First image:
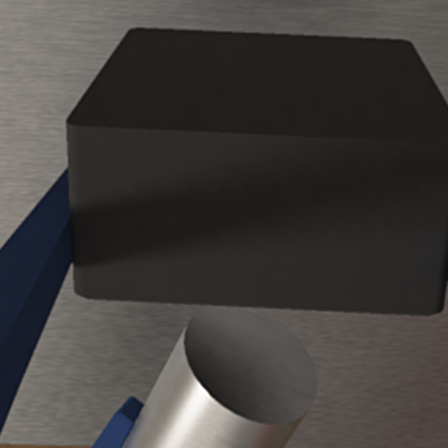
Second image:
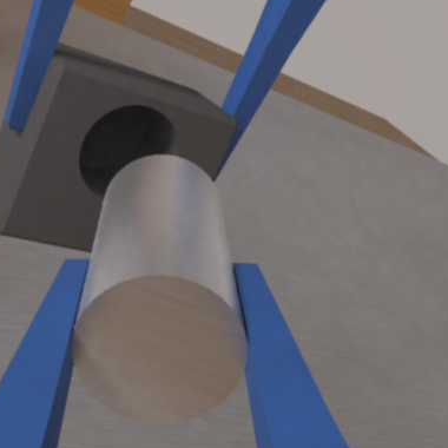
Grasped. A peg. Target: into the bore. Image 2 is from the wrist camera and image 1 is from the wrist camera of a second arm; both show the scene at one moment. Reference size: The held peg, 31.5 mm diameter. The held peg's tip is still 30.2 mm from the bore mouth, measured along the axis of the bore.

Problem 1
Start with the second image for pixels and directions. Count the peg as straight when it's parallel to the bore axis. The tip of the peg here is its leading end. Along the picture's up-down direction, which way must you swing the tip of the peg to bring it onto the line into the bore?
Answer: Upward
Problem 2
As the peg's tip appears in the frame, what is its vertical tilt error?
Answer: Tip tilted down
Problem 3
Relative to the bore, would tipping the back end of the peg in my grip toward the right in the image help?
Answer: Yes
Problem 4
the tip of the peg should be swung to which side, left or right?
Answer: left
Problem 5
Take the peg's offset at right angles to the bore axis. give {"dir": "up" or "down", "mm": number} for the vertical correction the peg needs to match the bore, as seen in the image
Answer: {"dir": "up", "mm": 3.5}
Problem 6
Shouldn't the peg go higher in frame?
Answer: Yes
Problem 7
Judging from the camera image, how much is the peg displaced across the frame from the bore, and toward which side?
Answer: 1.5 mm toward the left
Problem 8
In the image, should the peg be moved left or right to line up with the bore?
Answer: Right
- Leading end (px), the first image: x=251, y=358
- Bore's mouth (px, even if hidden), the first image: x=256, y=247
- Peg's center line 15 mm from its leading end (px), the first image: x=224, y=404
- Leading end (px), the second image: x=161, y=210
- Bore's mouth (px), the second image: x=130, y=155
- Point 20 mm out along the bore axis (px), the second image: x=153, y=181
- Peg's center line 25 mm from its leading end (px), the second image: x=161, y=253
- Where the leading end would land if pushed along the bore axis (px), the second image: x=125, y=166
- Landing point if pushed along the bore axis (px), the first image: x=257, y=236
